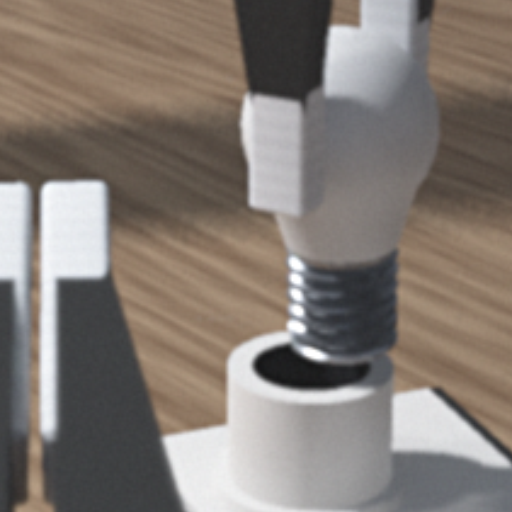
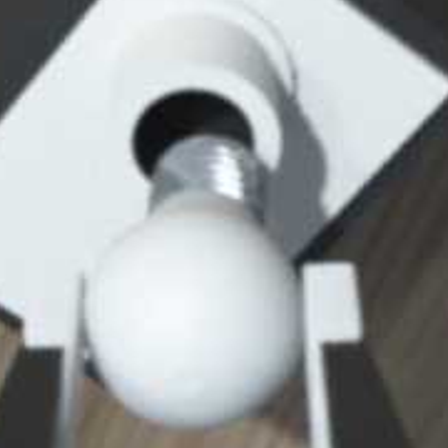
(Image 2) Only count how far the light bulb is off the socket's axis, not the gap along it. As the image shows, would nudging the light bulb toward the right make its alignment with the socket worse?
Yes
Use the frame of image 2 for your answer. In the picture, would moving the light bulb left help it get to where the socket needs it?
Yes
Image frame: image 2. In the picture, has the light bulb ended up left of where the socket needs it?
No
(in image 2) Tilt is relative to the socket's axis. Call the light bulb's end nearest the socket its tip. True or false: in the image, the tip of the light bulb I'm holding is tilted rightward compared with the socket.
True
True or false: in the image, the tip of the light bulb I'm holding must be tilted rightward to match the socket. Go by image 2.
False
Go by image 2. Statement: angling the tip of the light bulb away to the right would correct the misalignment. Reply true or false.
false
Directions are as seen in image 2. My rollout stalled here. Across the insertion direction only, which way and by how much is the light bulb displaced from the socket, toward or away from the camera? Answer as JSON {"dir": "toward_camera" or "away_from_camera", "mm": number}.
{"dir": "away_from_camera", "mm": 3.5}
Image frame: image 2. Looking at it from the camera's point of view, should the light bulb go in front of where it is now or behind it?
front
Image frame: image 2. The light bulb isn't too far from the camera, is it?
Yes, it is.
